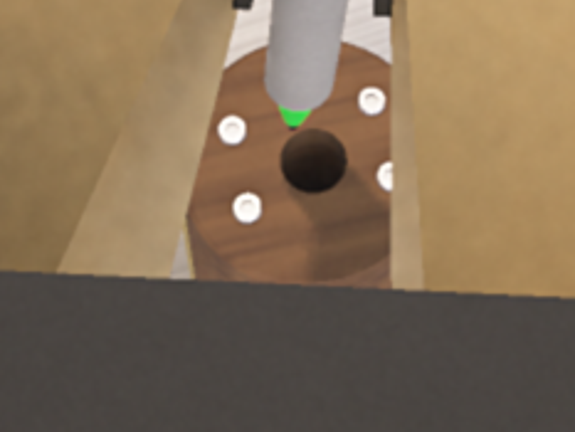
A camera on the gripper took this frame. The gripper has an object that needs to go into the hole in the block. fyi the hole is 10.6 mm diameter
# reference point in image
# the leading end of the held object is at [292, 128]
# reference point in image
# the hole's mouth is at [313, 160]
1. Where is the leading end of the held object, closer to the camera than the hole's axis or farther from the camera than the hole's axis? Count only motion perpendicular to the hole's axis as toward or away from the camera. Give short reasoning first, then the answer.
Leading end at [292, 128], hole at [313, 160]
Gap along the axis ≈ 7.0 mm
Pushed straight in, it lands at [291, 145]
Its miss has a component of 14.3 px farther from the camera
Scale that way ≈ 6.15 px/mm
Offset = 14.3 / 6.15 = 2.3 mm
Answer: Farther

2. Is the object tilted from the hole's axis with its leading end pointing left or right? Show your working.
Leading end at [292, 128]
30 mm back along its center line: [304, 39]
If it were straight, that would be at [294, 42]
The difference has a component of 10.4 px right
At about 7.38 px/mm, that's 10.4 / 7.38 = 1.4 mm
Its rear end leans asin(1.4 / 30) = 3° that way, so its leading end points left
Answer: Left

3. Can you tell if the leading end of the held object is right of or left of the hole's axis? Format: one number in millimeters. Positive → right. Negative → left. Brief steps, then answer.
Leading end at [292, 128], hole at [313, 160]
Gap along the axis ≈ 7.0 mm
Pushed straight in, it lands at [291, 145]
Its miss has a component of 22.5 px left
Scale that way ≈ 6.4 px/mm
Offset = 22.5 / 6.4 = 3.5 mm
Answer: -3.5

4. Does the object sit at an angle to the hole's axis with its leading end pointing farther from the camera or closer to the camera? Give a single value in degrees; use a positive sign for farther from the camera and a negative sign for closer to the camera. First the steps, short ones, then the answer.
Leading end at [292, 128]
30 mm back along its center line: [304, 39]
If it were straight, that would be at [294, 42]
The difference has a component of 3.0 px farther from the camera
At about 6.75 px/mm, that's 3.0 / 6.75 = 0.4 mm
Its rear end leans asin(0.4 / 30) = 1° that way, so its leading end points closer to the camera
Answer: -1

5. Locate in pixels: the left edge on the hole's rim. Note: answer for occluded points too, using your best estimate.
[279, 159]

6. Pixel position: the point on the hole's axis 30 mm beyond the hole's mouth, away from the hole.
[318, 80]

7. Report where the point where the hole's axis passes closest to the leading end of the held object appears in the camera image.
[314, 143]
